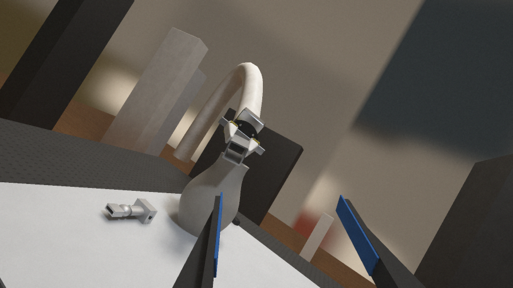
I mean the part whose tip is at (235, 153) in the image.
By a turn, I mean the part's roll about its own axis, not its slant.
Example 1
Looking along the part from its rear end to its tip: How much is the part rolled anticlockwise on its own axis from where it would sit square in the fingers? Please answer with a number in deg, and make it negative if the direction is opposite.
-12
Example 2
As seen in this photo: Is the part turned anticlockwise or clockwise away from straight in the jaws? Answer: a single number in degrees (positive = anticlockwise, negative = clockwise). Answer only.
+12
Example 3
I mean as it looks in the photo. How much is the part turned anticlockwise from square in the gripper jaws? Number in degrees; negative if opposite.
+12
